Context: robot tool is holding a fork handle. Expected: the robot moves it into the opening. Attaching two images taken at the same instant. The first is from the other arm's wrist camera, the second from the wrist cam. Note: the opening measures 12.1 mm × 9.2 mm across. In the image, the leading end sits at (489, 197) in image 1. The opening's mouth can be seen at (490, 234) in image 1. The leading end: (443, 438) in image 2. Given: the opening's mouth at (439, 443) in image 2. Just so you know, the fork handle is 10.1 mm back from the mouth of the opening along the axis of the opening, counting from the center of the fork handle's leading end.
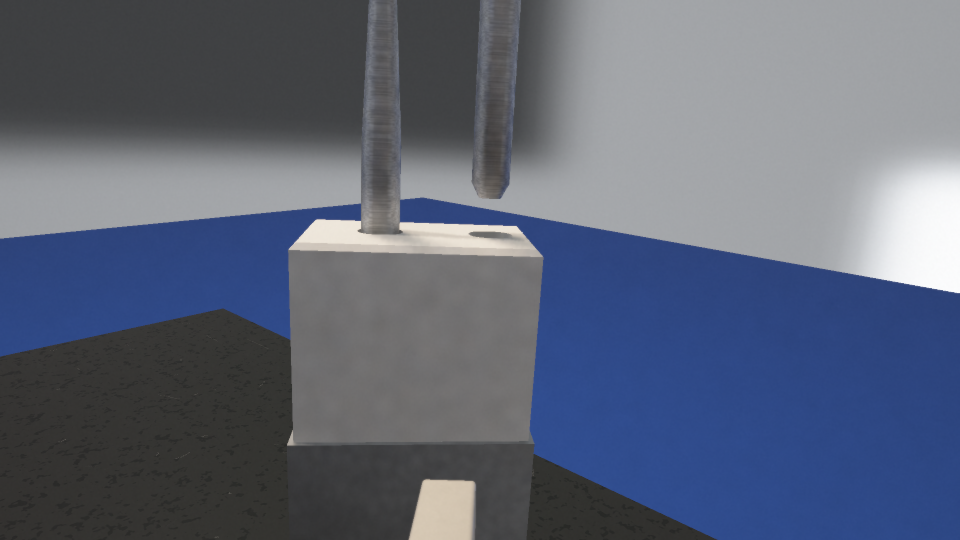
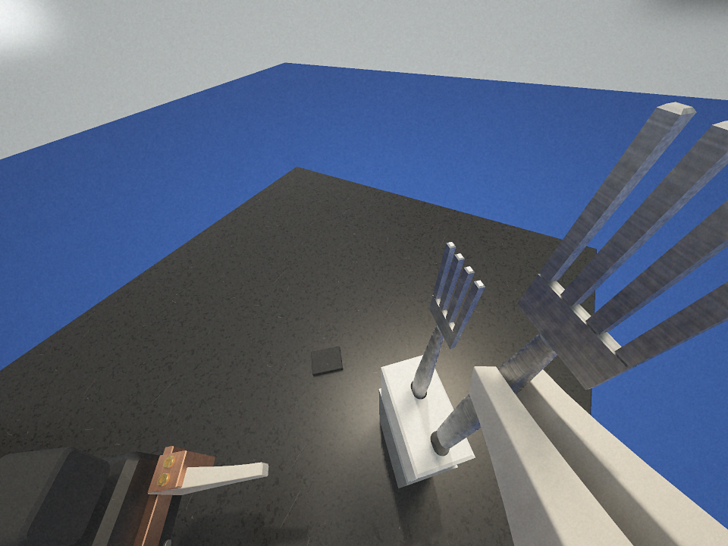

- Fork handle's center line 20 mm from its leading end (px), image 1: (493, 121)
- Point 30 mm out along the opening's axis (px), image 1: (496, 122)
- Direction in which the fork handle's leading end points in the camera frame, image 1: [-0.05, 0.97, 0.25]
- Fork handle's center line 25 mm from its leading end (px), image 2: (453, 429)
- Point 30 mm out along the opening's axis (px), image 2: (450, 433)
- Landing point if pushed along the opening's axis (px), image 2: (440, 441)
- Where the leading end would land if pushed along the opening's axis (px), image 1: (487, 234)
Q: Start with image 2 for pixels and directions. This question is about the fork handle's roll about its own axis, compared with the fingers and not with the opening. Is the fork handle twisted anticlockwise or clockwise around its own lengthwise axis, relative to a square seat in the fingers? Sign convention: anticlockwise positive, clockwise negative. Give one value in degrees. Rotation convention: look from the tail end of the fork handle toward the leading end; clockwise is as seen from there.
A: 17
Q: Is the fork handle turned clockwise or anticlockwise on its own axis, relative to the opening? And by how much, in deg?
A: 0°
